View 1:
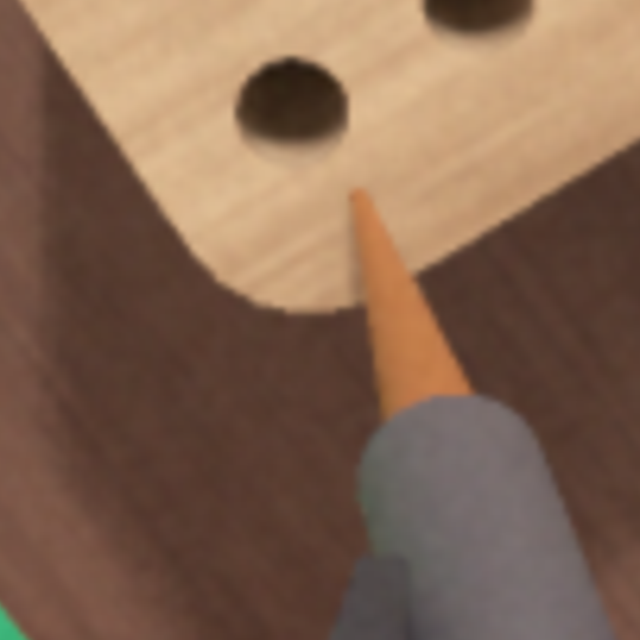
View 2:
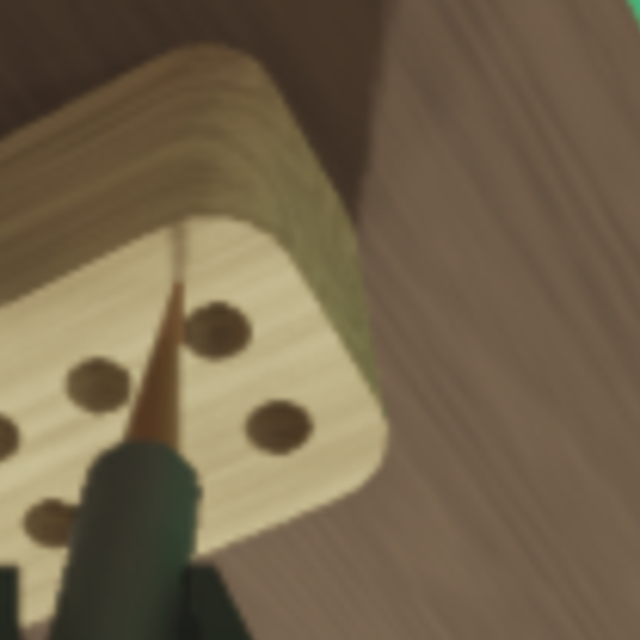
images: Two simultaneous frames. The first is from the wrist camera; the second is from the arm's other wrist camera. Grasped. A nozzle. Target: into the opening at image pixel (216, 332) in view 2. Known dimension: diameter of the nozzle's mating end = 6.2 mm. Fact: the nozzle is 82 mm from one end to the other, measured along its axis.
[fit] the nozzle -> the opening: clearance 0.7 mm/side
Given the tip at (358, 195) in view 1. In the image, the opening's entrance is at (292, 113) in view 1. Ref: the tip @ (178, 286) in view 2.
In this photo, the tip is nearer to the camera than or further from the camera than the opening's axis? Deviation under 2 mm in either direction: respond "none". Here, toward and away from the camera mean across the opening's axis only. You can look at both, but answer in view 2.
nearer
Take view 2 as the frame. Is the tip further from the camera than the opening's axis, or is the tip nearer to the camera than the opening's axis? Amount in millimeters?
6 mm nearer
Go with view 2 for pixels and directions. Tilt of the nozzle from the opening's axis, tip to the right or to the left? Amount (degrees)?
4° right
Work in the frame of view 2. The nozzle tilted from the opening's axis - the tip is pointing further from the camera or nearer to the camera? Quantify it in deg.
8° further
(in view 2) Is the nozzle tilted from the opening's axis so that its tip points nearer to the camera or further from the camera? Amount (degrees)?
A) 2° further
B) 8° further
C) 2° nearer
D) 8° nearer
B
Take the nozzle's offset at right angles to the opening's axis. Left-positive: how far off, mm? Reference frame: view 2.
4 mm
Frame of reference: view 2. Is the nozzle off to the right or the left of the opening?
It's off to the left.
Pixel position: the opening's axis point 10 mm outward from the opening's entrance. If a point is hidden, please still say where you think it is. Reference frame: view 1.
(294, 148)
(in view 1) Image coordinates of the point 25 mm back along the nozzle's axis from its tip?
(409, 350)
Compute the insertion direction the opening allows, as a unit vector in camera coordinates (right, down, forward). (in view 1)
[-0.06, -0.31, 0.95]
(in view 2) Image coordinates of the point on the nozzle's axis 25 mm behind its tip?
(158, 399)
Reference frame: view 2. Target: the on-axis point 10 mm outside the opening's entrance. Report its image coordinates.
(218, 386)
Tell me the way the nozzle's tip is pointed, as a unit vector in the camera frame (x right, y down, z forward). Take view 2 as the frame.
[0.14, -0.49, 0.86]
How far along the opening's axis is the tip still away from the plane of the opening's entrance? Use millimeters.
0 mm
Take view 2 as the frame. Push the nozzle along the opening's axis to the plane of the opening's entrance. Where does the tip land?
(178, 285)
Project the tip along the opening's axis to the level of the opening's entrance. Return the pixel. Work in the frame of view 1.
(358, 194)
